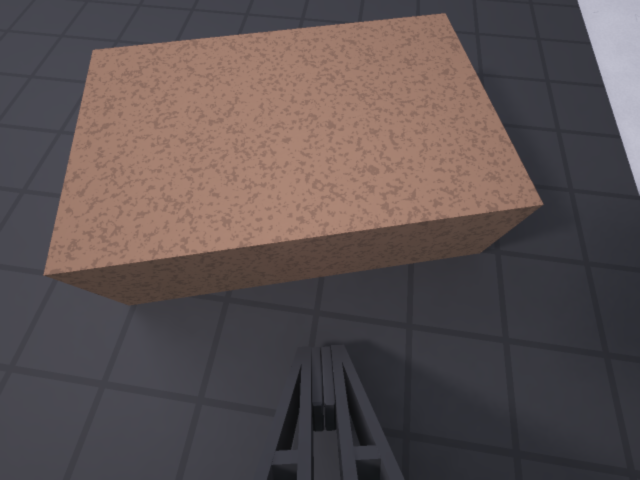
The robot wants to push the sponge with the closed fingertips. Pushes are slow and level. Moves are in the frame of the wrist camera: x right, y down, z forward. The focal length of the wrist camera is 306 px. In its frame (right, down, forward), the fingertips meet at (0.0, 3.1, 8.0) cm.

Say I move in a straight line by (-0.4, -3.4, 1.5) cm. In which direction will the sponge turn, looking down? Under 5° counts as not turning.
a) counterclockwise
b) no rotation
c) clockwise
b
